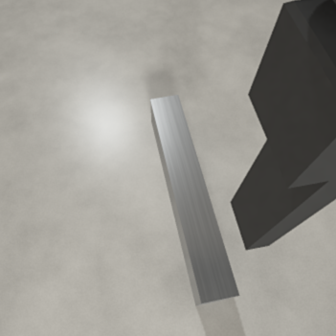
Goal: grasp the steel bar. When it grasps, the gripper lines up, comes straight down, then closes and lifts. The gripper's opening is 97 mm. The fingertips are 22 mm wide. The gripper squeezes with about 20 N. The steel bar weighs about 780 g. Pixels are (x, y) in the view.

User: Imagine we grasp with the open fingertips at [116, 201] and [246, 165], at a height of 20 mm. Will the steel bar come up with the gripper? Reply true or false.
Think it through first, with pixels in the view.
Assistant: Way in: clear.
The fingers overlap it by 10 mm from their tips.
Width at the pads: 23 mm
Once gripped, the pads press on it head-on.
Weight: about 780 g
Center of mass: [186, 190], 4 mm horizontally from the middle of where it's gripped
The pads can hold that.
Answer: true
